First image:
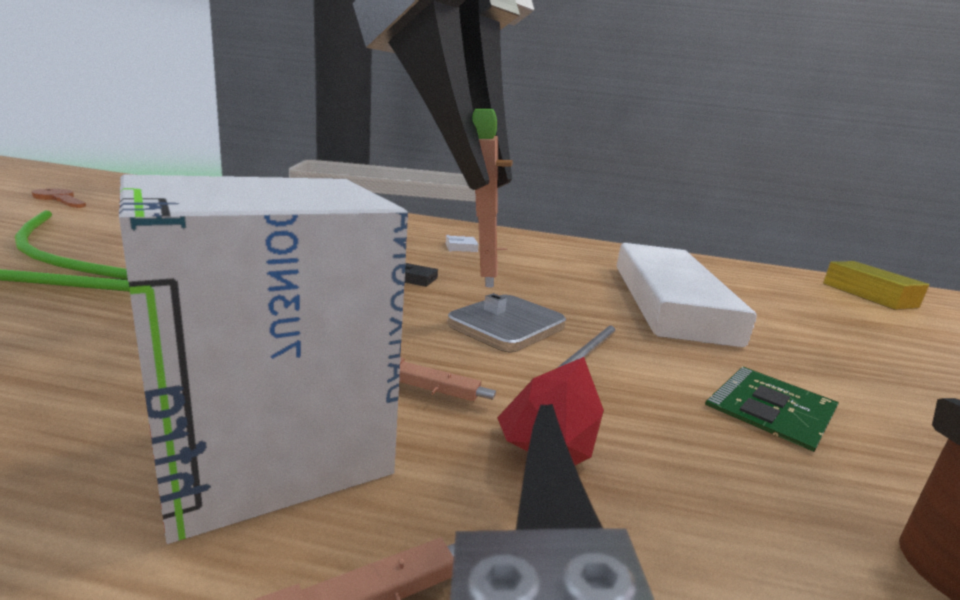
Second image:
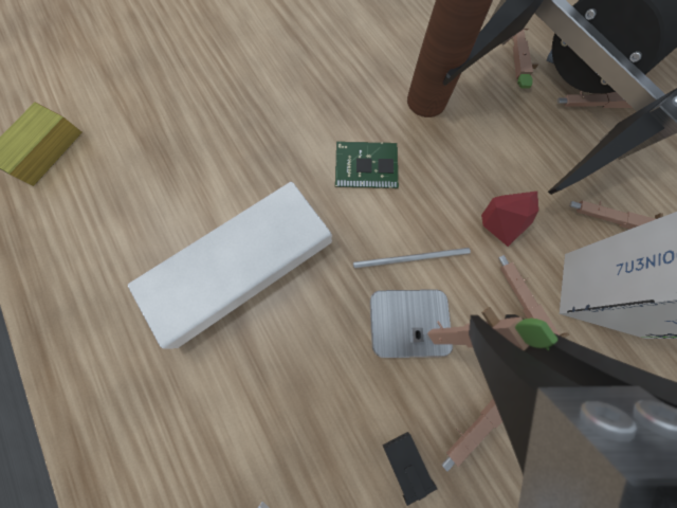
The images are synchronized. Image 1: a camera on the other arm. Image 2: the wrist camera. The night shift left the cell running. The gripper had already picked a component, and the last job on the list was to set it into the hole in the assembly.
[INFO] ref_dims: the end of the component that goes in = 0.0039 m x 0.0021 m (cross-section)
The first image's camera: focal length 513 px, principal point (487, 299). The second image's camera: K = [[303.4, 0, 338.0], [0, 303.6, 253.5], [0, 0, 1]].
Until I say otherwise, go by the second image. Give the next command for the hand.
Tilt the component's rear end 12° left, pivoting on its tip. Turn it 32° clockwise, as seen from its rear end. Move the component 3.9 mm left and 1.1 mm up in the image. Then push it straight in.
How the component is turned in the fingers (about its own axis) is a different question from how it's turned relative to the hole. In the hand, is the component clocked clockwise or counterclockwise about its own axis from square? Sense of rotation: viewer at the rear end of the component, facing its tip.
Counterclockwise
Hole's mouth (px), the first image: (496, 296)
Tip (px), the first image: (489, 286)
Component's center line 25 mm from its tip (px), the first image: (487, 230)
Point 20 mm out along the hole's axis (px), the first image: (501, 251)
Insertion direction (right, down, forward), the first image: [-0.11, 0.93, 0.35]
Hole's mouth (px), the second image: (418, 334)
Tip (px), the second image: (428, 336)
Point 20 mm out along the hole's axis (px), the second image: (429, 334)
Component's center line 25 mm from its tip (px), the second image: (457, 335)
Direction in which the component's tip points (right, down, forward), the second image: [-0.21, 0.27, 0.94]
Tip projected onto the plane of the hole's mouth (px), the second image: (425, 336)
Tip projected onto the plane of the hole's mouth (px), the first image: (488, 298)
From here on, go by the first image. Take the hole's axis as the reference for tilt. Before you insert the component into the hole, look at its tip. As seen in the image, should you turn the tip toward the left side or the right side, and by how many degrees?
The left side, 7 degrees
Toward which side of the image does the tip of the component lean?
Right
